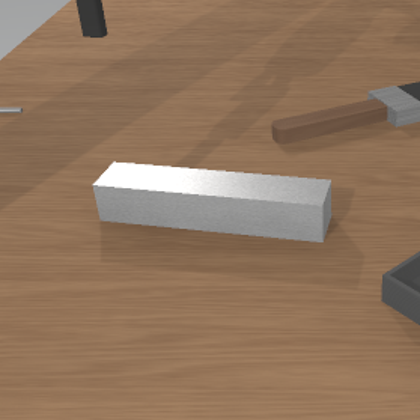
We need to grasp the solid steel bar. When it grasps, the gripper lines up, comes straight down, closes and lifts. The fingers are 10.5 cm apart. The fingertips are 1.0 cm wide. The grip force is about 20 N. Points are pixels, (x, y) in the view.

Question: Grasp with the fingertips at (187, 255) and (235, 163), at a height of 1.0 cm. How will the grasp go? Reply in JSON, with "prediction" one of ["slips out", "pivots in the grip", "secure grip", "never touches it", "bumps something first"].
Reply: {"prediction": "secure grip"}
